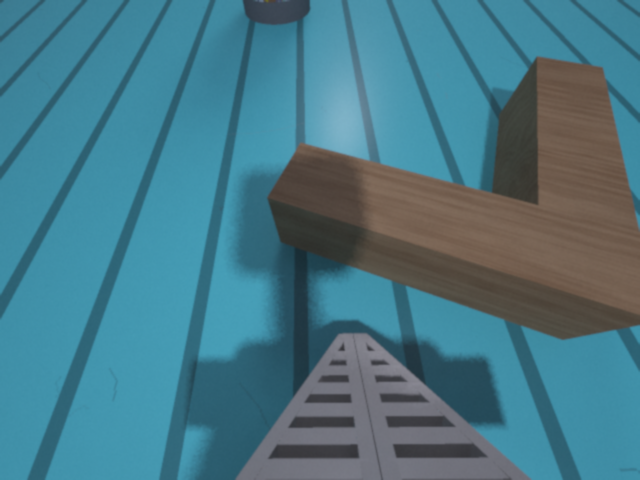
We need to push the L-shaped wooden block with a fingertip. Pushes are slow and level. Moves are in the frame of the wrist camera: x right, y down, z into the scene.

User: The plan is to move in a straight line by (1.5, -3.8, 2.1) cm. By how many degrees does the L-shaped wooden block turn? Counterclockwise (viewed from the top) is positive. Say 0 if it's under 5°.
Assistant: -9

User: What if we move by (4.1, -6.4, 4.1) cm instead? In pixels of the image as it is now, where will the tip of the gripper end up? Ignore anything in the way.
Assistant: (426, 179)

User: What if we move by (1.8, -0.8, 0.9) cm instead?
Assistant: (398, 310)

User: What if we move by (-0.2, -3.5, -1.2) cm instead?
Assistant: (349, 235)

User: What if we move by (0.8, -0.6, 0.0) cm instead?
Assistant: (376, 321)
